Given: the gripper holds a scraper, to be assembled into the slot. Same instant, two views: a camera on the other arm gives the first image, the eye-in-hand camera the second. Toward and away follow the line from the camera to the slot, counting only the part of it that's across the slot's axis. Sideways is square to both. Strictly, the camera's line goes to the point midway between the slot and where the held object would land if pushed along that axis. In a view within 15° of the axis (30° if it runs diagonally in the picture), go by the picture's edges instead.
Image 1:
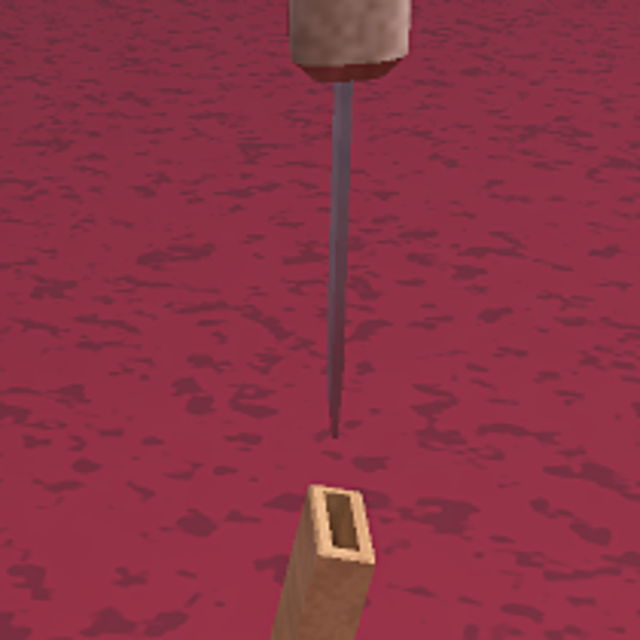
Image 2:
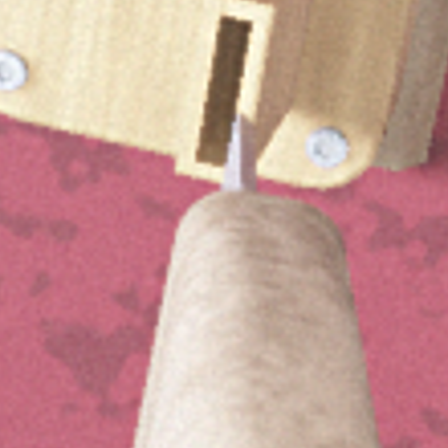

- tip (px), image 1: (332, 420)
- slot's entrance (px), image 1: (341, 520)
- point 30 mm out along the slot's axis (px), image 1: (410, 264)
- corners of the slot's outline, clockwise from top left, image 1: (323, 490), (349, 495), (360, 551), (332, 547)
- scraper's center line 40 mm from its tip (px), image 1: (344, 50)
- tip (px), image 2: (230, 162)
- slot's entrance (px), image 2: (223, 92)
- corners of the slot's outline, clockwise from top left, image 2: (220, 13), (253, 21), (226, 169), (194, 161)
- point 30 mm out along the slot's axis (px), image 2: (143, 194)
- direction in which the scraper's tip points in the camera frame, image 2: [-0.22, -0.40, 0.89]
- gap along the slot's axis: 1.06 cm
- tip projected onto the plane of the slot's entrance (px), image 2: (253, 129)
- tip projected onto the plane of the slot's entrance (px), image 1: (311, 505)

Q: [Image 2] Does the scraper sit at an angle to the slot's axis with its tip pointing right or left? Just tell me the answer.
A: left

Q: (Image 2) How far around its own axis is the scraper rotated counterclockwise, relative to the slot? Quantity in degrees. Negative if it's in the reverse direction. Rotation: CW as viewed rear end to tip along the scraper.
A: -1

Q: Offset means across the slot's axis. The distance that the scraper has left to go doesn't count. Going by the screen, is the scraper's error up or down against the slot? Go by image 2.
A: The error is down on the screen.

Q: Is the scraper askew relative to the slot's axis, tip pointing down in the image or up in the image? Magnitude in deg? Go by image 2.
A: up, 2°

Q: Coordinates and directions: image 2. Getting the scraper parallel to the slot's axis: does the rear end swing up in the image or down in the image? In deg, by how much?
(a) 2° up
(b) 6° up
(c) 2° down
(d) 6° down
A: a
